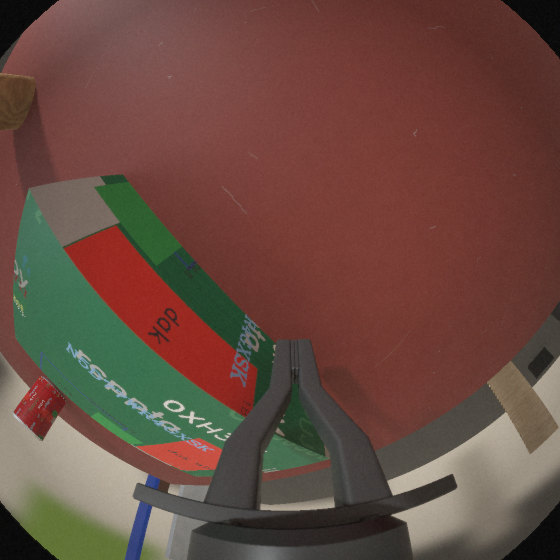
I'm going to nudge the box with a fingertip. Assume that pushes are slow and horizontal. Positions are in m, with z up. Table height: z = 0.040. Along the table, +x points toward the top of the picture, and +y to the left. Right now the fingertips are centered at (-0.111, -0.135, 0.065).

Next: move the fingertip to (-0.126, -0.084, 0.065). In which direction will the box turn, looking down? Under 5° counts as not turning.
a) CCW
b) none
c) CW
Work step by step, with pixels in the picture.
The push goes from (293, 347) to (204, 363).
In the picture, it goes mostly left.
The center of mass is at (149, 377). Projected to the push's height, it's at (153, 370).
The push's line passes through the center of mass.
Pushing left, through the center of mass, slides it with almost no turn.
Answer: b

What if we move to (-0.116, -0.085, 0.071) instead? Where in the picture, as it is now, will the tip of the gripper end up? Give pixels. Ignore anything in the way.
(198, 359)
